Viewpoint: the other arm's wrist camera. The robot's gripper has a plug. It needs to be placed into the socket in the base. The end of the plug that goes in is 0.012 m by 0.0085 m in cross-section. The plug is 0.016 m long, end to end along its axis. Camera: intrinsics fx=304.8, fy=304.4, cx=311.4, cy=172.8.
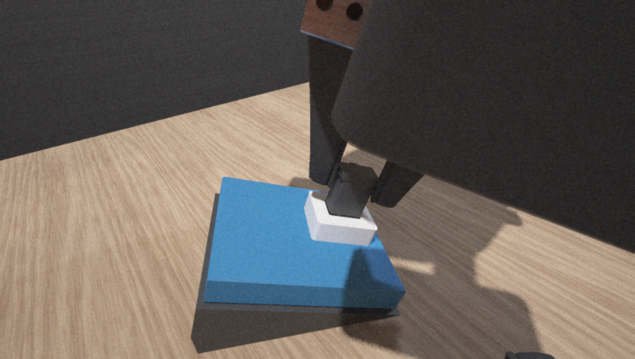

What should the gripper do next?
It's lined up and straight, so slide it straight in.
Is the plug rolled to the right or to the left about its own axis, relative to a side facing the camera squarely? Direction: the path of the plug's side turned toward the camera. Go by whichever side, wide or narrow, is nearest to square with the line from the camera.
Right
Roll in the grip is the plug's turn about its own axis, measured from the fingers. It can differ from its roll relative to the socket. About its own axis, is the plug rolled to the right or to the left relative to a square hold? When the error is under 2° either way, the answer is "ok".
Right
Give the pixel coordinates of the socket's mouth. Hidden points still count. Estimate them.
(342, 209)
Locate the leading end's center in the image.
(342, 208)
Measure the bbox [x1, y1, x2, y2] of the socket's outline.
[323, 200, 361, 219]
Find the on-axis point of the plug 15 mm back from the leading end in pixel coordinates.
(357, 174)
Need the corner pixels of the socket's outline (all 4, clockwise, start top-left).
(323, 200), (354, 204), (361, 219), (329, 215)
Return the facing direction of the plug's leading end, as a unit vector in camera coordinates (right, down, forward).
[-0.28, 0.84, 0.46]
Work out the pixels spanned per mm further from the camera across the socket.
1.5
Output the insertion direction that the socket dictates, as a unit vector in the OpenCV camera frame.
[-0.28, 0.84, 0.46]
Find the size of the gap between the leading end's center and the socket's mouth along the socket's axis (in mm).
0.4 mm
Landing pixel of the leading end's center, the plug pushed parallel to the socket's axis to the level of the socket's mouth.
(342, 209)
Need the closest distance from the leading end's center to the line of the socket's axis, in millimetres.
0.0 mm
